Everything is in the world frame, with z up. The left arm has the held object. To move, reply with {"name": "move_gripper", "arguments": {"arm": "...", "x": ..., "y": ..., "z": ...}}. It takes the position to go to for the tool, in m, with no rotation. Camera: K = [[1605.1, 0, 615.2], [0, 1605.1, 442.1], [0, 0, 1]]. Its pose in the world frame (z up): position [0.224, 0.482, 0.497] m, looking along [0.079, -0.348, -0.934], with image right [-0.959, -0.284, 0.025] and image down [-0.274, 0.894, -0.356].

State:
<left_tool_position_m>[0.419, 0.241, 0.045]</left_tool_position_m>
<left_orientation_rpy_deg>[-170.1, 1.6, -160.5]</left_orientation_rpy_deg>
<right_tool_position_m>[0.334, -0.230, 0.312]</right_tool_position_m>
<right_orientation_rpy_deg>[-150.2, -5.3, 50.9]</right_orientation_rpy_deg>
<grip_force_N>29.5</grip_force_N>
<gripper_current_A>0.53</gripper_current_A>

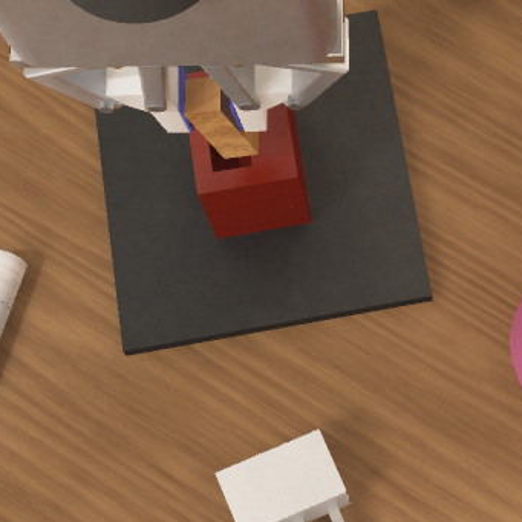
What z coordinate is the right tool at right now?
0.312

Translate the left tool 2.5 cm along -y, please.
{"name": "move_gripper", "arguments": {"arm": "left", "x": 0.419, "y": 0.216, "z": 0.045}}
